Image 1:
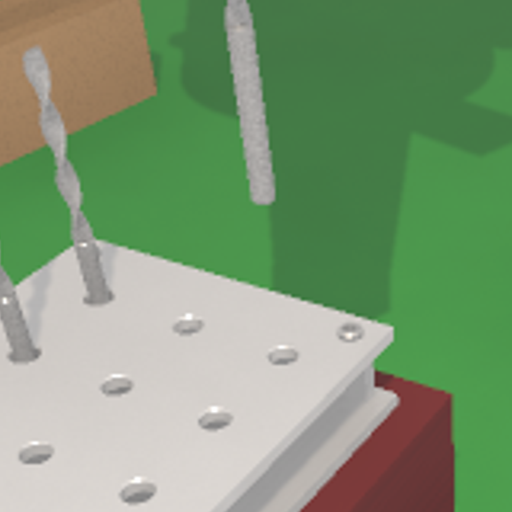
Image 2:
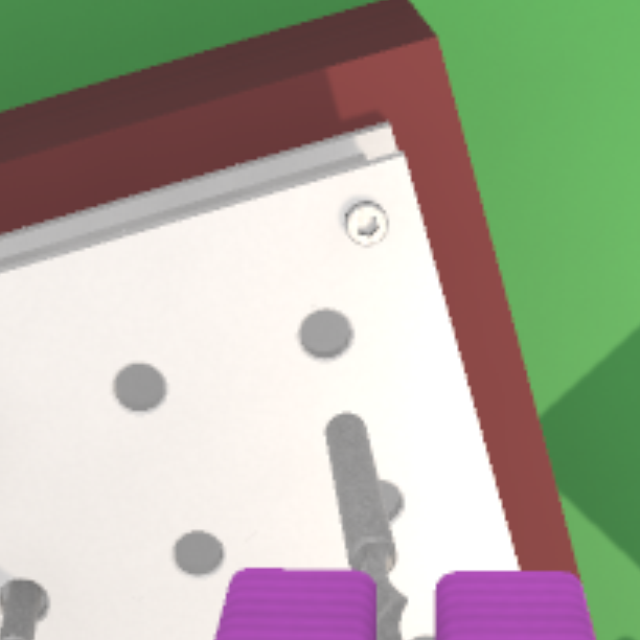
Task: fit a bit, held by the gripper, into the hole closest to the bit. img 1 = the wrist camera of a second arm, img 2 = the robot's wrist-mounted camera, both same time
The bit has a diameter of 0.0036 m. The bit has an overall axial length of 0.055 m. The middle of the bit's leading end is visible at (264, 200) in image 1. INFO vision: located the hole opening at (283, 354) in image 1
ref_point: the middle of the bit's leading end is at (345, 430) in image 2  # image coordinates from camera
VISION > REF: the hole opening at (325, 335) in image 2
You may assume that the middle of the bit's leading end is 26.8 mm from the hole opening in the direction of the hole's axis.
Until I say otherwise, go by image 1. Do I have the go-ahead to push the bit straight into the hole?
Yes. It's lined up and straight, so push it straight in.
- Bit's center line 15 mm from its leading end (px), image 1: (249, 97)
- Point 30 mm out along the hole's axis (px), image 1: (258, 180)
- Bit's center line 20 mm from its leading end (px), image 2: (367, 531)
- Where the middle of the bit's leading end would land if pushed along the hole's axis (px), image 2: (325, 329)
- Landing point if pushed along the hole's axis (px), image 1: (285, 353)
